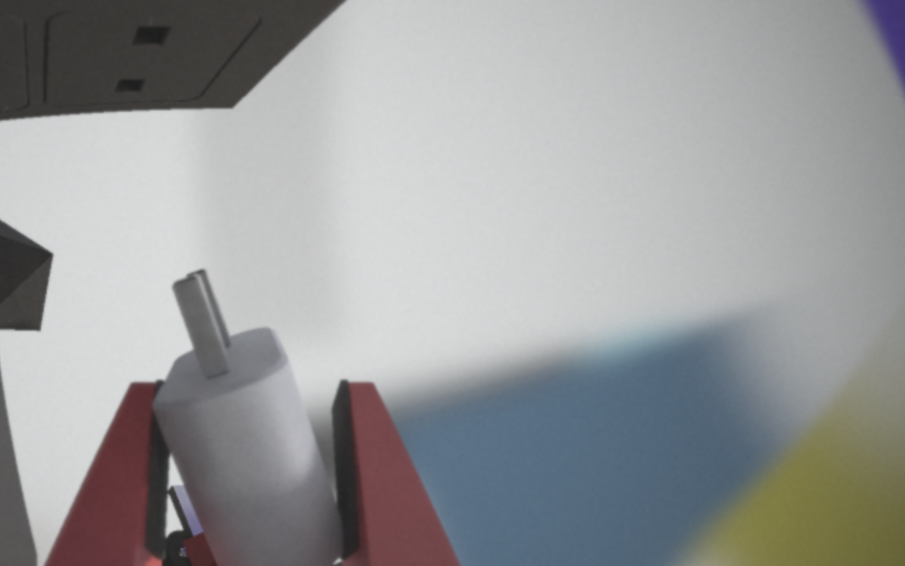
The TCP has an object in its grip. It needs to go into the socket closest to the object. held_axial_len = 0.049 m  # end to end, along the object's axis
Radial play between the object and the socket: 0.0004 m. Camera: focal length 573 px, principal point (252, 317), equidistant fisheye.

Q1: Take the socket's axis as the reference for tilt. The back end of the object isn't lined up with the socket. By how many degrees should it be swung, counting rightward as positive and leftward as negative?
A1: -13°

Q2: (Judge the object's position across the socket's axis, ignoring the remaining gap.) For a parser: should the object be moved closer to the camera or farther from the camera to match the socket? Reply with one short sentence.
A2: It should be moved closer to the camera.

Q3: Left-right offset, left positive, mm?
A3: -6 mm

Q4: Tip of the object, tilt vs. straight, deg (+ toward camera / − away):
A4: 3°
